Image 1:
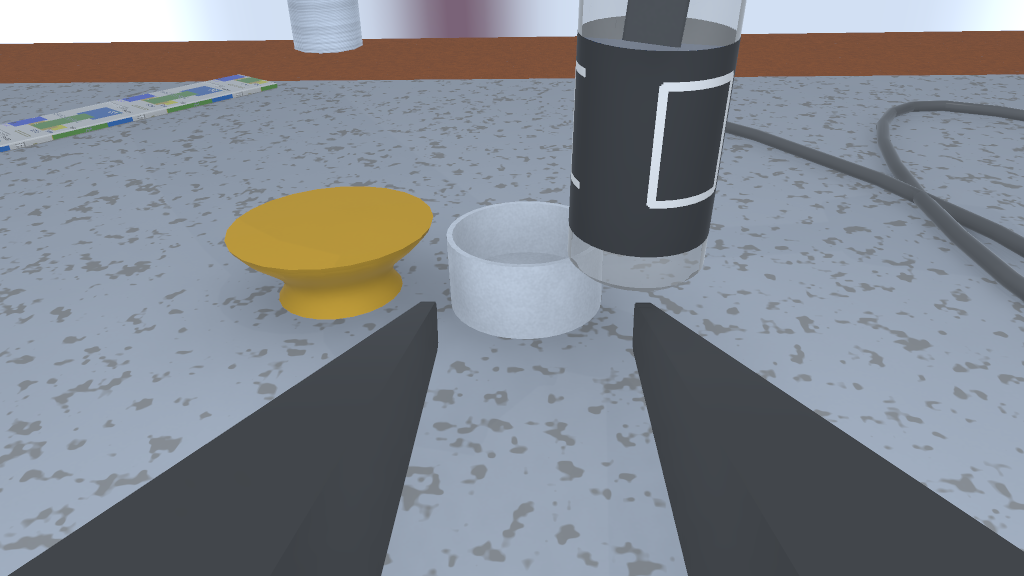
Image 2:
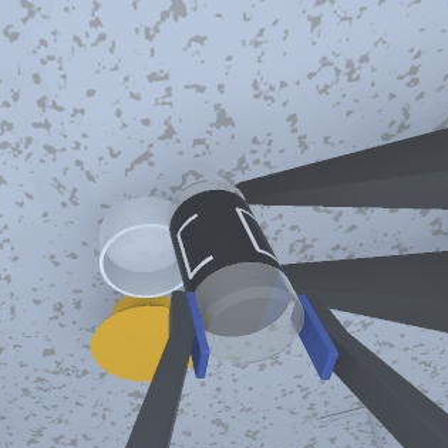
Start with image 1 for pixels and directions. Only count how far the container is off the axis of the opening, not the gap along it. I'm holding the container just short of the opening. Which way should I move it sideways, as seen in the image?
Left.
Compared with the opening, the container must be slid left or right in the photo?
Left
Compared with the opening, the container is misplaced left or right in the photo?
Right
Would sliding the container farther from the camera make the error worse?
No
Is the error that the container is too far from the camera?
No
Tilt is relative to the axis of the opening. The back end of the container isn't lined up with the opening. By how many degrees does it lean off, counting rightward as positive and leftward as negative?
+1.5°
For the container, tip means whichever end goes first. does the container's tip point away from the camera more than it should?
yes
